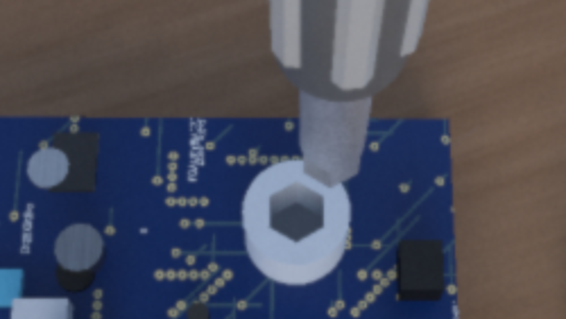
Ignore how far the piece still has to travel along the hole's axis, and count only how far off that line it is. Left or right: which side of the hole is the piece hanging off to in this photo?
right

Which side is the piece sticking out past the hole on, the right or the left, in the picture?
right

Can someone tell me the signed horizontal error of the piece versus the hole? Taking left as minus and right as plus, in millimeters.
+5 mm

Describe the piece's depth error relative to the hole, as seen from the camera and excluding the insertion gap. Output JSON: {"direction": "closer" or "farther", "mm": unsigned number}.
{"direction": "farther", "mm": 6}

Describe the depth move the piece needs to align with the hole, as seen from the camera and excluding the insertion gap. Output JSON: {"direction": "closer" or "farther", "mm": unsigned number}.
{"direction": "closer", "mm": 6}

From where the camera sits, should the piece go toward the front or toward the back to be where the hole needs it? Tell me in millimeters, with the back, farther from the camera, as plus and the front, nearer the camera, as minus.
-6 mm
